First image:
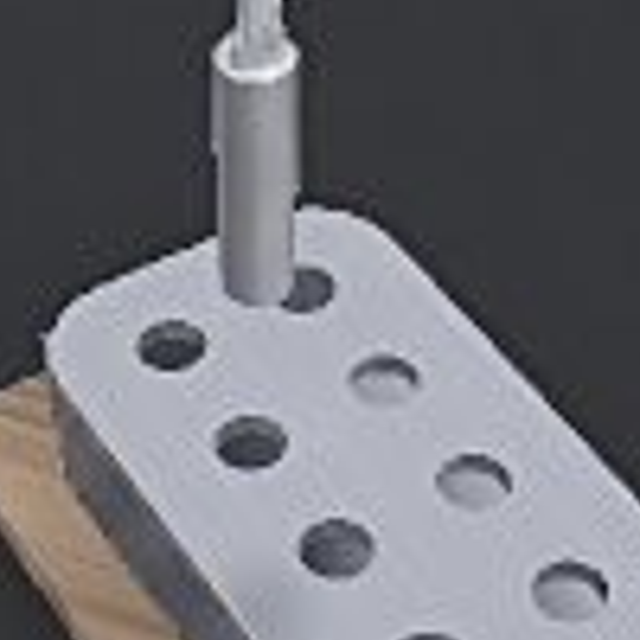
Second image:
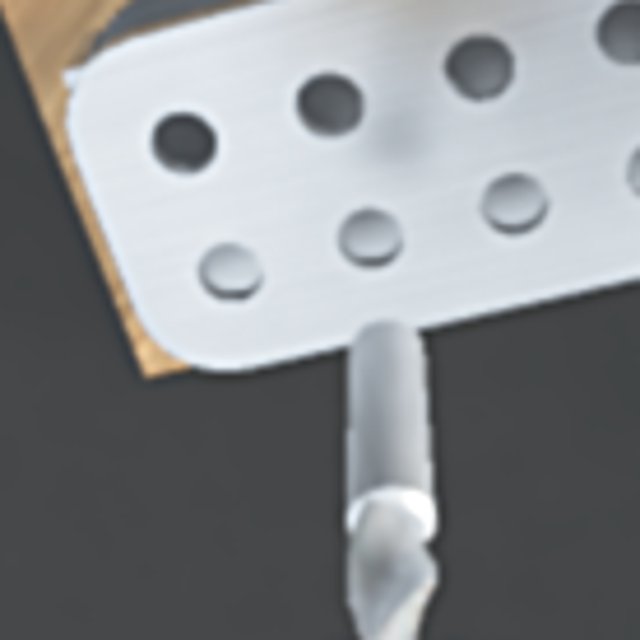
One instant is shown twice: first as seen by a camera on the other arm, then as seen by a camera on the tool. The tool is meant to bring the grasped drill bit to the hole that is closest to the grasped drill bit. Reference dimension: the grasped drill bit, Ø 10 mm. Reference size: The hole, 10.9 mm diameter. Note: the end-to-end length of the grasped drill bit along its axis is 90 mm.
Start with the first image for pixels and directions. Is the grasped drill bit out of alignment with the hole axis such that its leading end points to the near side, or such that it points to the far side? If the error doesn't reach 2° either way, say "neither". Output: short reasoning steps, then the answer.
If it were straight, the grasped drill bit would be seen about 46° from end-on
It's seen about 45° from end-on
Its tail end leans 46 - 45 = 1° to the near side, so its leading end points to the far side
So: neither
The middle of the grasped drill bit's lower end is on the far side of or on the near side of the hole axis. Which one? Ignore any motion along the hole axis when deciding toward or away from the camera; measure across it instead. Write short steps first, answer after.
The first image: leading end at [257, 285], hole at [250, 442]
The second image: leading end at [386, 347], hole at [370, 239]
Let g be the gap along the axis, d the offset away from the first image's camera, and s the offset to the right in the first image
s ≈ 1.4 mm
In the first image it looks 20.9 mm out along the axis: 0.67 g + 0.75 d = 20.9
In the second image it looks 2.7 mm across the axis (right is positive): -0.97 d + 0.22 s = 2.7
Solving: g = 34.0 mm, d = -2.5 mm
So: near side
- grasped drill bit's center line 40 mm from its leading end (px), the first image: [255, 51]
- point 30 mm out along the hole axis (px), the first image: [246, 295]
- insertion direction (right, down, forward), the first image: [-0.02, 0.60, 0.80]
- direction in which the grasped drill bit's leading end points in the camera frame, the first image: [-0.02, 0.59, 0.81]
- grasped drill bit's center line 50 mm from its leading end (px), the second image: [392, 582]
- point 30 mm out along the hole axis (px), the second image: [367, 336]
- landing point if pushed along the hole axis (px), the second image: [387, 234]
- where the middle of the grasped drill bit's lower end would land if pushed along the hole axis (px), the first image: [260, 454]
